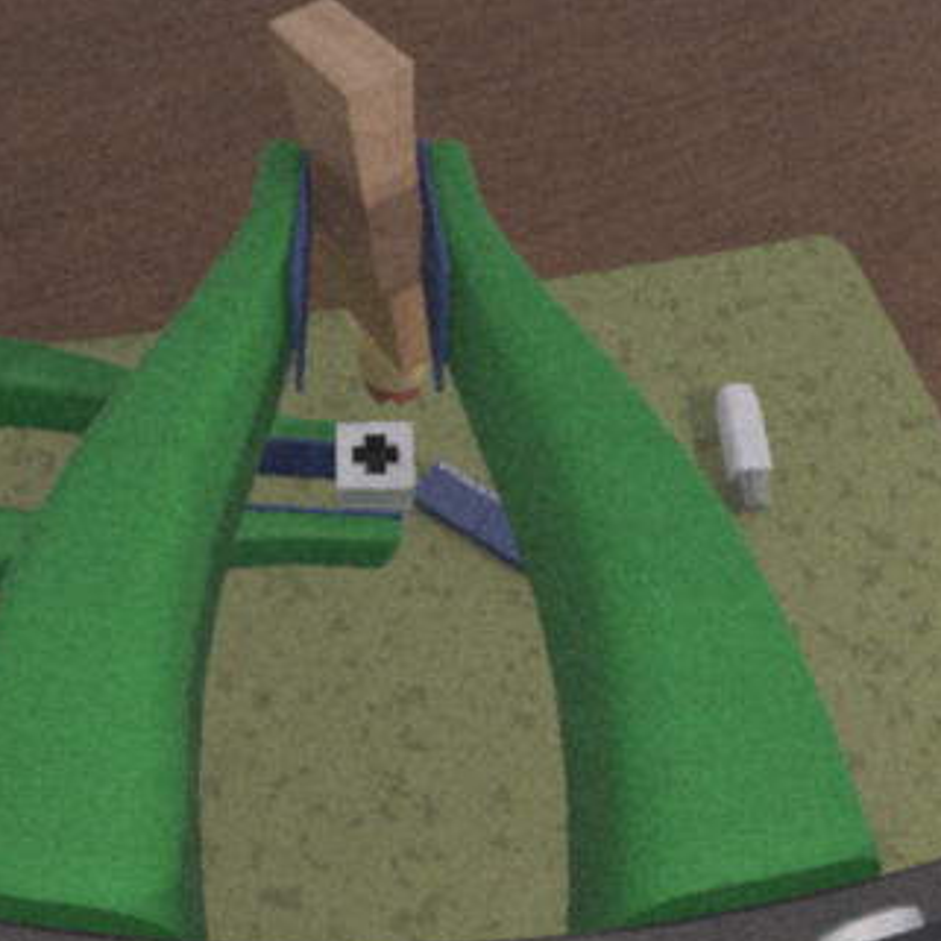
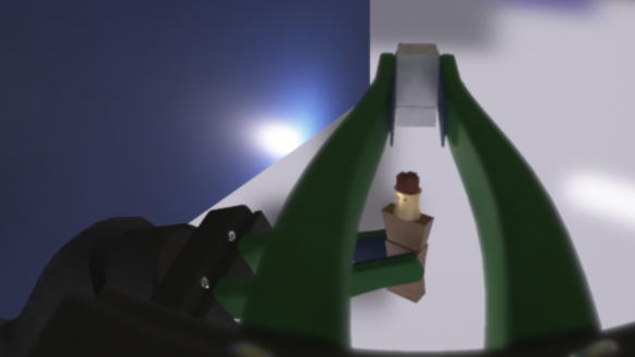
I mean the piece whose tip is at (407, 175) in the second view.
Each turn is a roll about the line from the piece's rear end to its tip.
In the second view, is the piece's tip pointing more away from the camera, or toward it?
toward
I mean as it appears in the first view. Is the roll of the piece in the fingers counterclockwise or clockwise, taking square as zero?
counterclockwise
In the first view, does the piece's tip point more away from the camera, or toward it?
away
